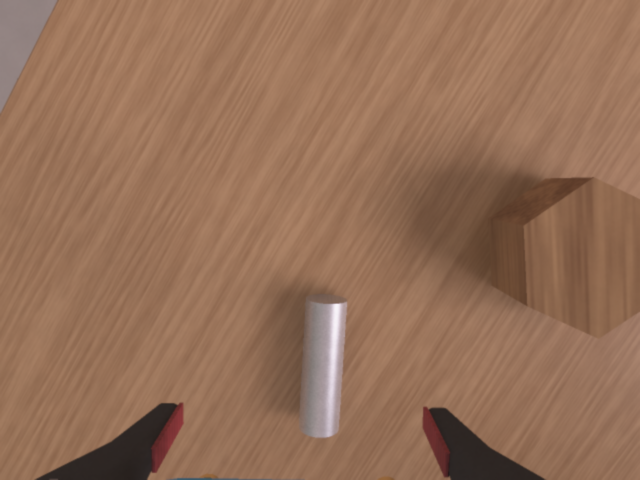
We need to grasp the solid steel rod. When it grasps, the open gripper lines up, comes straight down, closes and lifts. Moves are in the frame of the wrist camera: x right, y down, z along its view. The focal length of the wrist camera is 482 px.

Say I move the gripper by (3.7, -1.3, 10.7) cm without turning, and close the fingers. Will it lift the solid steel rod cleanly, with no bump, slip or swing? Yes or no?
No

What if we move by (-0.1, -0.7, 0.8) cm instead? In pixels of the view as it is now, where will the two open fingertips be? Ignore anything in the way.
(187, 382) and (413, 386)

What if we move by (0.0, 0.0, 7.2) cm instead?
(228, 355) and (388, 358)
